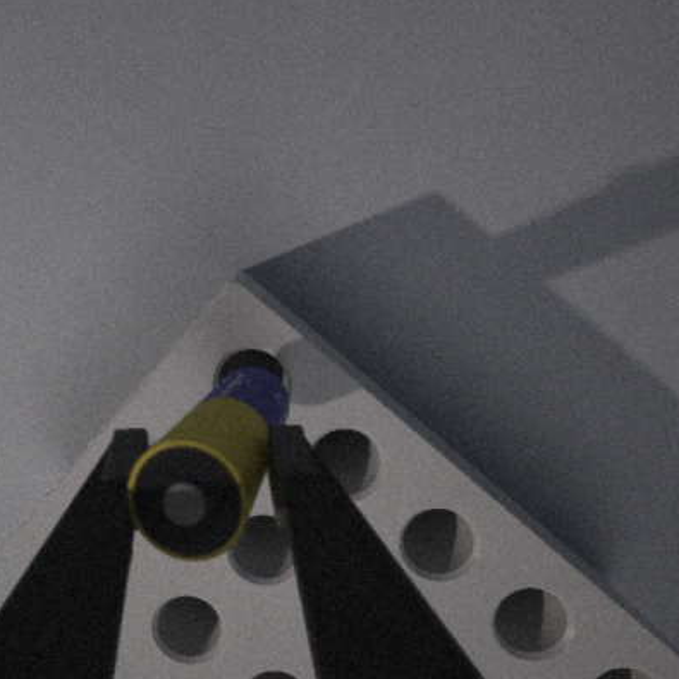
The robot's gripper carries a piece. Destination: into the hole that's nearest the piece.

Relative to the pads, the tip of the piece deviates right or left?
right
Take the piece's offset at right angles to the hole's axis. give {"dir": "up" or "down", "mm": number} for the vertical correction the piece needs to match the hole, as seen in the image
{"dir": "up", "mm": 2}
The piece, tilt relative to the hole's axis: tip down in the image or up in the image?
down
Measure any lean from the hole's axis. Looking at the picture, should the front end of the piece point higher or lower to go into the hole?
higher
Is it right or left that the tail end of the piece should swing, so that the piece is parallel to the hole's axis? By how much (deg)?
right, 9°
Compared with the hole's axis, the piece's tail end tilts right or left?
left
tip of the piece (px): x=252, y=402
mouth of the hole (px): x=252, y=384
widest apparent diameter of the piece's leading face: 75 px
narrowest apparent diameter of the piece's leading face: 70 px
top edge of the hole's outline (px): x=252, y=349
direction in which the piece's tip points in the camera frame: [0.25, -0.07, 0.96]
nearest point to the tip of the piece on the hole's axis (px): x=252, y=395
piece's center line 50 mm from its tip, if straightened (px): x=253, y=472
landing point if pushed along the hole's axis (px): x=252, y=390
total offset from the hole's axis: 2 mm
